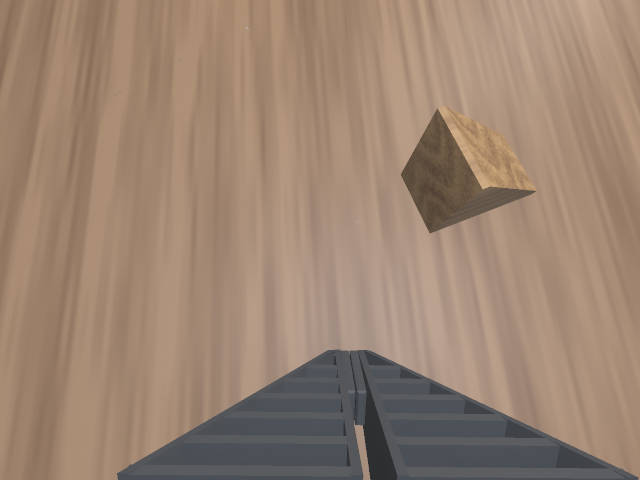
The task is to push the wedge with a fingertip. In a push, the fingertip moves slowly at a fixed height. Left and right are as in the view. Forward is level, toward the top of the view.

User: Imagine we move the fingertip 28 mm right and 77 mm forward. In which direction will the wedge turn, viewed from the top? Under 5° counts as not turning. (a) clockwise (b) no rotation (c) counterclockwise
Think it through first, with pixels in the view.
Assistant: The push goes from (348, 364) to (423, 130).
In the view, it goes mostly up.
The center of mass is at (467, 173). Projected to the push's height, it's at (461, 179).
The push's line passes left of the center of mass.
Pushing up, left of the center of mass, turns it clockwise.
Answer: a
